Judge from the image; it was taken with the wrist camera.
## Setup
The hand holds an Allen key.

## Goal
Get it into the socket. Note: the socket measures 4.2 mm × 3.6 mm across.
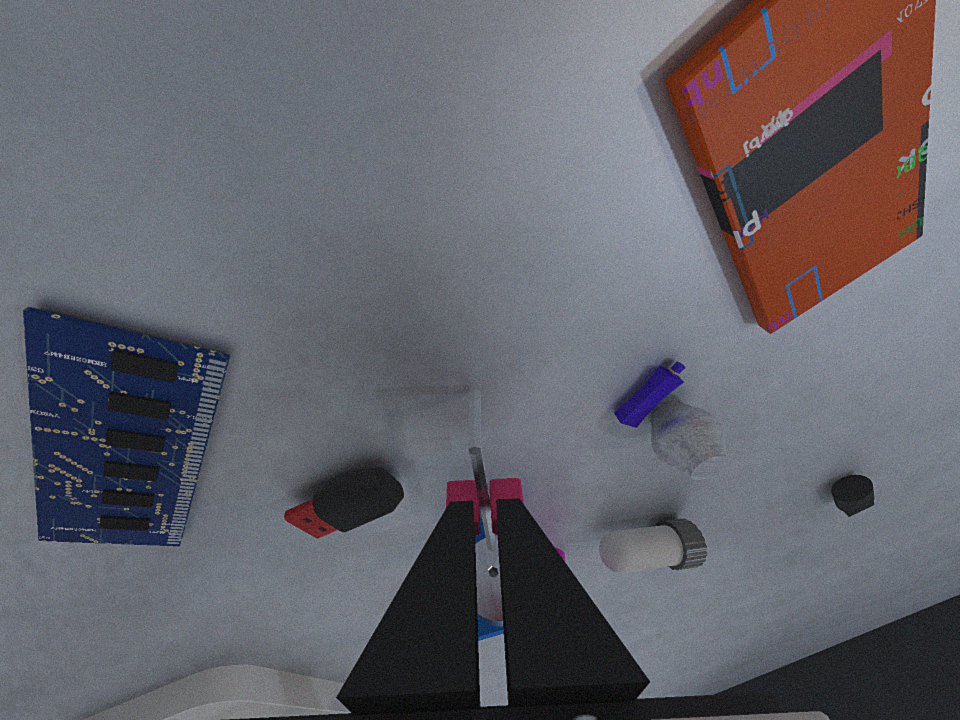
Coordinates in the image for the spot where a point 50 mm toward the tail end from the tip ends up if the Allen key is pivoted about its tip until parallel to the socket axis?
(481, 470)

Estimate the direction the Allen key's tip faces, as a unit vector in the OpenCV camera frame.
[0.10, 0.78, 0.62]

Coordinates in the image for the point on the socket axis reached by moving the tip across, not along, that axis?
(489, 547)

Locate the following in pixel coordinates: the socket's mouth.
(493, 571)

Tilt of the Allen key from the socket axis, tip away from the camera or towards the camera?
Towards

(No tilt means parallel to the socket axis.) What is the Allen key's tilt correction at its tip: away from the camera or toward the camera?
The tip needs 2° away from the camera.

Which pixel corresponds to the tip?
(492, 546)

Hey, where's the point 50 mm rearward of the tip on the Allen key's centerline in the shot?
(478, 464)

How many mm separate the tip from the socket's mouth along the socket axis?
23 mm

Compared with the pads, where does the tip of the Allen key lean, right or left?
Right

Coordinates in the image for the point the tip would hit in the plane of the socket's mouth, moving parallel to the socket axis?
(495, 571)

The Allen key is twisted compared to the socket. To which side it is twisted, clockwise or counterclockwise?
Clockwise
